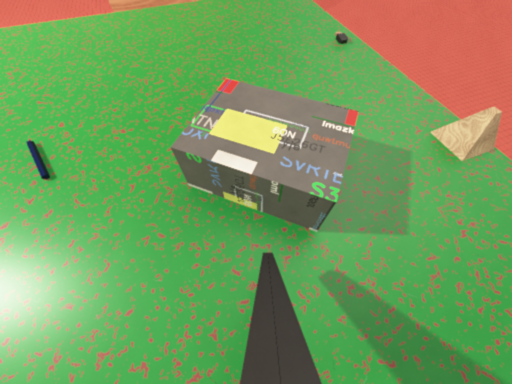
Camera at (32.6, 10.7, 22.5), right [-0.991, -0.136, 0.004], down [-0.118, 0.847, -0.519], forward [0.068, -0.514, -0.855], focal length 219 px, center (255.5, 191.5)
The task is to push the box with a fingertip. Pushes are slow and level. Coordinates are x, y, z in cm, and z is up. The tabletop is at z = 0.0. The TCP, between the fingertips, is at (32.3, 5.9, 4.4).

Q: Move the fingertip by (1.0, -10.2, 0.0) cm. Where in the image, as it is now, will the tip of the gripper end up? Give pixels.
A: (268, 159)

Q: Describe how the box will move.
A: It slides along with almost no turn.

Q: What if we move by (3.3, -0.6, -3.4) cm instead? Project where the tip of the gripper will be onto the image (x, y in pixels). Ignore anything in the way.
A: (232, 255)
